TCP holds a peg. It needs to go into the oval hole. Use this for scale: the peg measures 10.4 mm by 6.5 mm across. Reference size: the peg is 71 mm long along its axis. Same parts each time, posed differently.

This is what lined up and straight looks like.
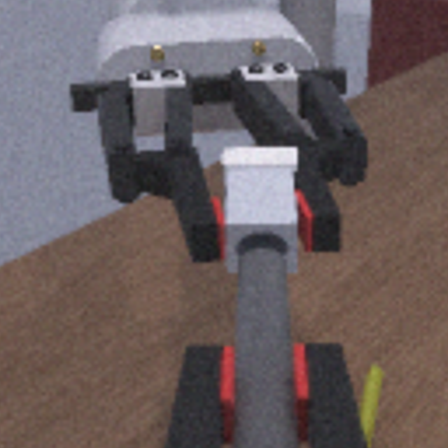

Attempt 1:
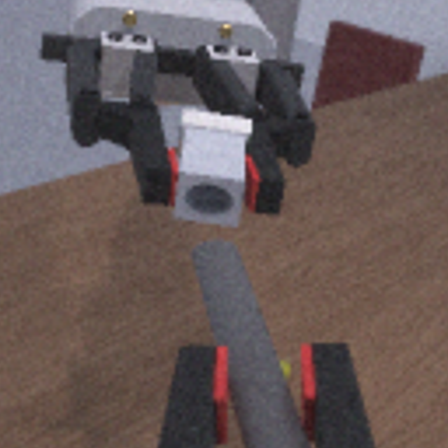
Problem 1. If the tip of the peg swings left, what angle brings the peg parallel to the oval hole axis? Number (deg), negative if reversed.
-11

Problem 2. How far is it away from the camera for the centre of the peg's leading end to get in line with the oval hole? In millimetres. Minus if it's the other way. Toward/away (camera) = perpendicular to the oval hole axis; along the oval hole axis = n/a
-0.6

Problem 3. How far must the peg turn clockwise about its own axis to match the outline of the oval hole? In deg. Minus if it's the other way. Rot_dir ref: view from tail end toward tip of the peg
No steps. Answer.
5

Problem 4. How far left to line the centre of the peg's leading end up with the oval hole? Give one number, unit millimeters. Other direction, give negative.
2.3
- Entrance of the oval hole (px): (208, 199)

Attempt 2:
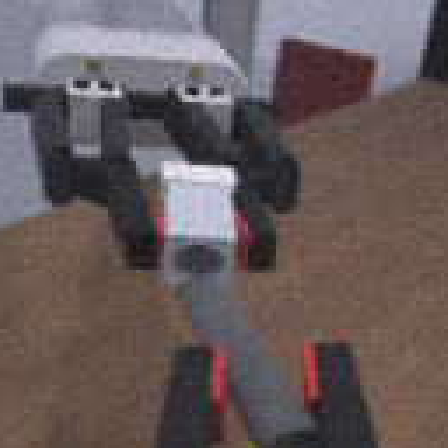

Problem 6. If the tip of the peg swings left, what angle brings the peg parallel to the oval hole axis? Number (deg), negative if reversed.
-11

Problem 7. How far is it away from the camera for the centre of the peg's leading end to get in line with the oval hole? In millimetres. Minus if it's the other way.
-2.0

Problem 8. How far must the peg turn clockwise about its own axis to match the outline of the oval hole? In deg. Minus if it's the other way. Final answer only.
18

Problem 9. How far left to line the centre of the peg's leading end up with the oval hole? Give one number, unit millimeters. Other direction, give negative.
-0.3
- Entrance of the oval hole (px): (199, 261)

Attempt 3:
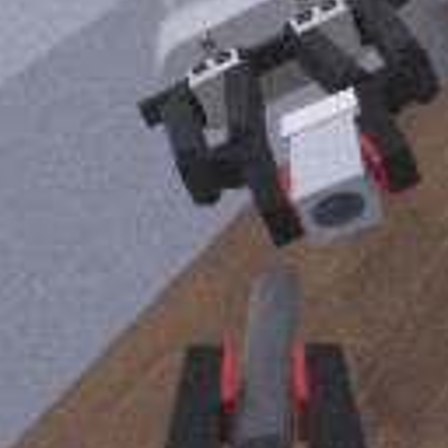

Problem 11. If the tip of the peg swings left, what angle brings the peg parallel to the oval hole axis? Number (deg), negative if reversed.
1

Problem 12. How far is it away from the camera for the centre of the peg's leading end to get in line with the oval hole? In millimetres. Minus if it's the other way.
-15.3

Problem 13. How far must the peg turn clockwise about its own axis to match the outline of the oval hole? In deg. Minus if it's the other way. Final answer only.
-1

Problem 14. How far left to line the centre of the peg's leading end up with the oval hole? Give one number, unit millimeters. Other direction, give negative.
-14.2
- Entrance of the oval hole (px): (338, 210)

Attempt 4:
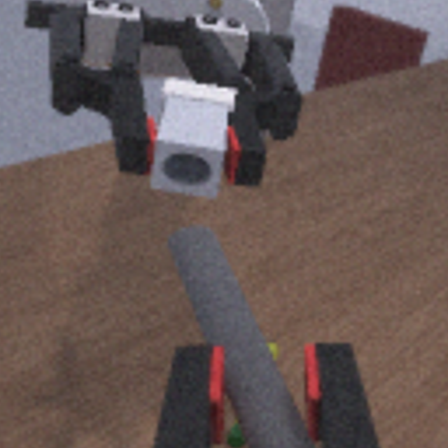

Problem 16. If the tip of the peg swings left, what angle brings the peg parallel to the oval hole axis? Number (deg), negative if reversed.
-17

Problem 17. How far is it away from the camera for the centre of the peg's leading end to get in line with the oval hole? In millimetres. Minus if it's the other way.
-4.6

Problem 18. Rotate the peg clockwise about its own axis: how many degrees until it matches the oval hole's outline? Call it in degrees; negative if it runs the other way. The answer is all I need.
11

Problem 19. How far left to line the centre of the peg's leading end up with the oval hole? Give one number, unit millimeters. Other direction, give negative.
3.2
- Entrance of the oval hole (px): (187, 169)

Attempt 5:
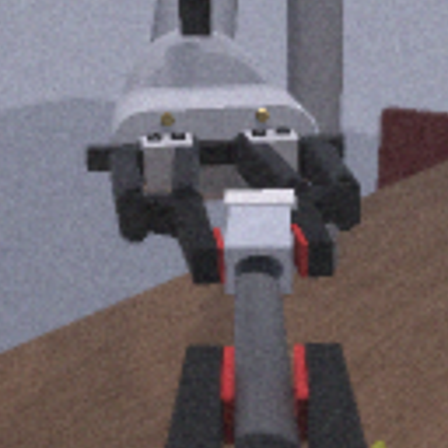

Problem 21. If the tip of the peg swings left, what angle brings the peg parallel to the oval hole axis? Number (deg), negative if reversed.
-2

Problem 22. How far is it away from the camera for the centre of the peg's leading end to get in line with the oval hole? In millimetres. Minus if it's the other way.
2.9

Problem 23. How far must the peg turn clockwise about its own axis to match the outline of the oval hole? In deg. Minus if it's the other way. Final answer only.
-16

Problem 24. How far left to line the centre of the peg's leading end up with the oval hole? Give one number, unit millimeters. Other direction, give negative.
-0.1
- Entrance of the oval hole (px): (258, 270)

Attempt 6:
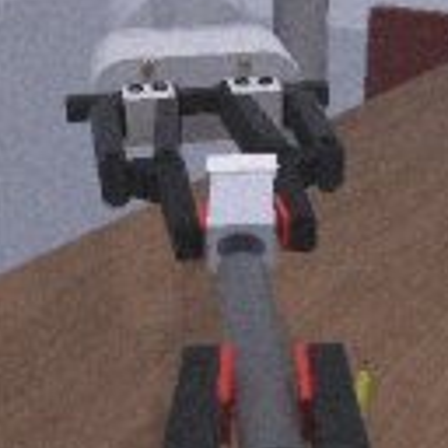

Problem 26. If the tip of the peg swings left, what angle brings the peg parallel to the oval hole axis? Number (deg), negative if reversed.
-5

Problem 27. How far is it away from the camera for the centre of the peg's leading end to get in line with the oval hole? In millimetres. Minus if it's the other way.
4.9

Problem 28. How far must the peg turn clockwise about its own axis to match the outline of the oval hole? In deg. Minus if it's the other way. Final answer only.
3

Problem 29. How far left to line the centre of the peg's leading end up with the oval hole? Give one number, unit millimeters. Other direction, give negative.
0.1
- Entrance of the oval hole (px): (241, 248)

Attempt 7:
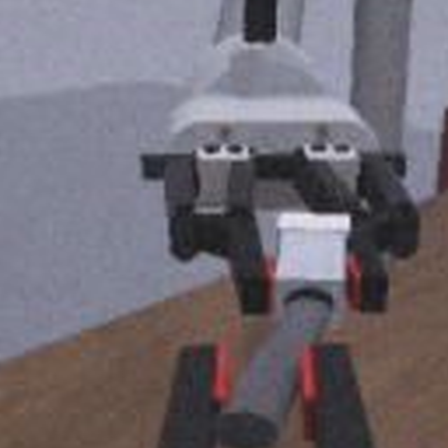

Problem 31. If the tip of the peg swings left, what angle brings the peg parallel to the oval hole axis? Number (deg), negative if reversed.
6

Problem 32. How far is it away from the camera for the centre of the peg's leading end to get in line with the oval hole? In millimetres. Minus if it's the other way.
2.1

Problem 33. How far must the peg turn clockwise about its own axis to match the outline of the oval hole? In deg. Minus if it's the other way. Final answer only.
2
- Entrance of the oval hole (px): (309, 303)
